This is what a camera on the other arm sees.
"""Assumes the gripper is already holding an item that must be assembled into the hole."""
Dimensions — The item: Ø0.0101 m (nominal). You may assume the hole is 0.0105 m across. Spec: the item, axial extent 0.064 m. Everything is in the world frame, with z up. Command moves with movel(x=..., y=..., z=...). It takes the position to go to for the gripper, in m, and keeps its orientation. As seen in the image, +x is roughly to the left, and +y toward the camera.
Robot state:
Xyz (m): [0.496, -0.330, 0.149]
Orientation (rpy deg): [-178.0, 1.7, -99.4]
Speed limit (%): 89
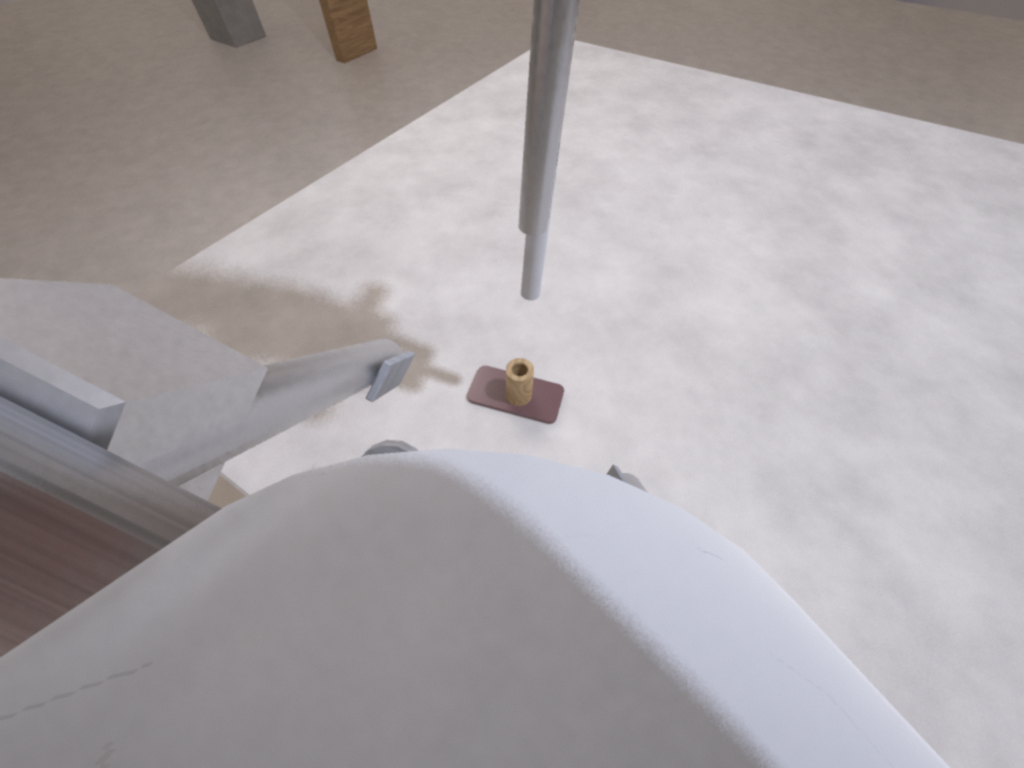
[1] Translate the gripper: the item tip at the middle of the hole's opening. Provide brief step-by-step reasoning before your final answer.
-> Now at [0.496, -0.330, 0.149]
Move by [0.004, -0.001, -0.067]
x: 0.496 + 0.004 = 0.500
y: -0.330 - 0.001 = -0.331
z: 0.149 - 0.067 = 0.082
Answer: movel(x=0.500, y=-0.331, z=0.082)

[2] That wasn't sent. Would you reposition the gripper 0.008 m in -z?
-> movel(x=0.496, y=-0.330, z=0.141)
